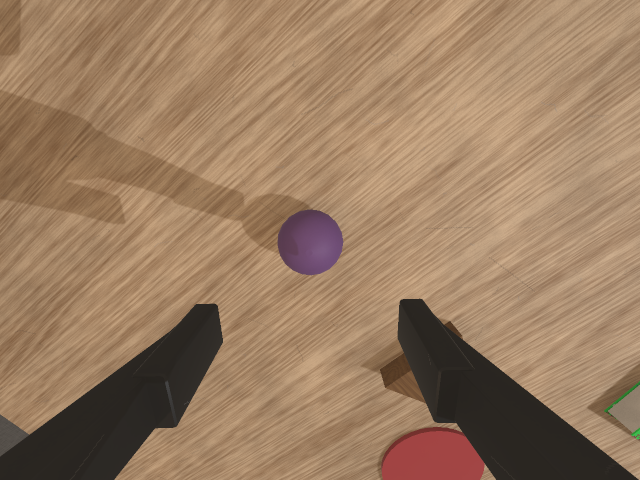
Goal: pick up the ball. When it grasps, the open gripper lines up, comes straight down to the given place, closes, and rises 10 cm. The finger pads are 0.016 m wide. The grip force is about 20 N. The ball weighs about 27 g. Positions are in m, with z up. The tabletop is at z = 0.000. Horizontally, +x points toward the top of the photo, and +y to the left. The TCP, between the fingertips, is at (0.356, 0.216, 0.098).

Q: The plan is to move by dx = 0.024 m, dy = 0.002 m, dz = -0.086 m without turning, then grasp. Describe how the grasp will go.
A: It's held firmly, and lifts cleanly.

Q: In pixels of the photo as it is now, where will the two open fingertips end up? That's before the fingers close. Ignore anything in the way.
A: (259, 223) and (363, 220)

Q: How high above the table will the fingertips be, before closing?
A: 0.013 m
